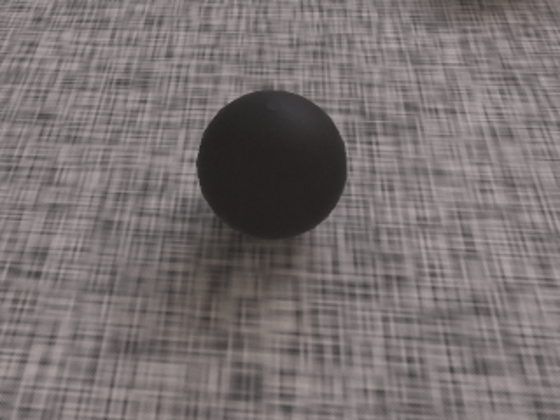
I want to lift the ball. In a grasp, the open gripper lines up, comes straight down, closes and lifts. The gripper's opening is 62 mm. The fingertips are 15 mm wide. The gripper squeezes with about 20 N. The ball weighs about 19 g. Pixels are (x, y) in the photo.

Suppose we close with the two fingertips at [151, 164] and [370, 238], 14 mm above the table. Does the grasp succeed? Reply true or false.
true
